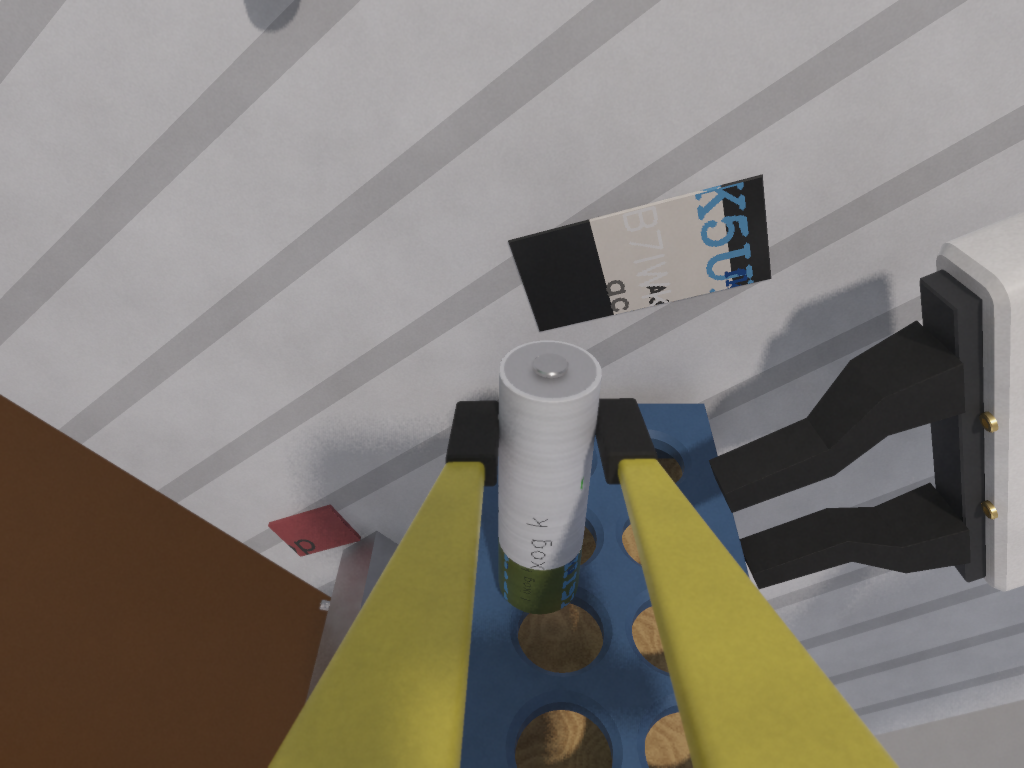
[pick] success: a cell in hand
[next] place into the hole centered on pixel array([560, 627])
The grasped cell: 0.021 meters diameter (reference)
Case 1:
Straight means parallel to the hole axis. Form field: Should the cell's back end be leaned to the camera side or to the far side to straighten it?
The back end should be leaned 3° to the camera side.
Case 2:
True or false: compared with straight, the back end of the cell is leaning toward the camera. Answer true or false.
false
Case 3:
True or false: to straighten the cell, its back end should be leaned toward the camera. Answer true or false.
true
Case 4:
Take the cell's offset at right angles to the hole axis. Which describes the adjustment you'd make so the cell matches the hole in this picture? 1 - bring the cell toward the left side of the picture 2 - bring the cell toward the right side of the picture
2
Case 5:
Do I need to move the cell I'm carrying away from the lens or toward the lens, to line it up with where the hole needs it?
I need to move it toward the lens.
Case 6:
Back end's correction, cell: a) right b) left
b
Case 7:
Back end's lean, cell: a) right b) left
a
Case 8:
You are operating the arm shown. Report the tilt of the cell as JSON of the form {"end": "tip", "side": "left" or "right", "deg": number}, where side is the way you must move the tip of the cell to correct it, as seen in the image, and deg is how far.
{"end": "tip", "side": "right", "deg": 2}
